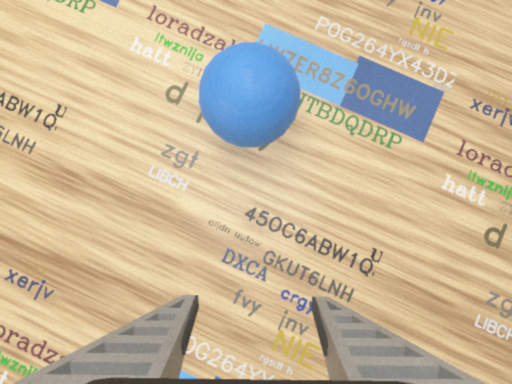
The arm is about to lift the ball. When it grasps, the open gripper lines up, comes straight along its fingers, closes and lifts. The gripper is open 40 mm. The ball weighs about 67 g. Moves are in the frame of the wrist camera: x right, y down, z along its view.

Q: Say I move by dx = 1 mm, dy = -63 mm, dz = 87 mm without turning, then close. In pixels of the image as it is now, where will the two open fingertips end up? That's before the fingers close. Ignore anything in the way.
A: (223, 151) and (289, 152)

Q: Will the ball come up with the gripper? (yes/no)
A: no

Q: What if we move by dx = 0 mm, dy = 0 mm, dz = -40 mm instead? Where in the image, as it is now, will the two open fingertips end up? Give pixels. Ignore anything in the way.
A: (171, 353) and (338, 355)

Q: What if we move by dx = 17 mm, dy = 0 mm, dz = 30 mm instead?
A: (247, 280) and (338, 281)
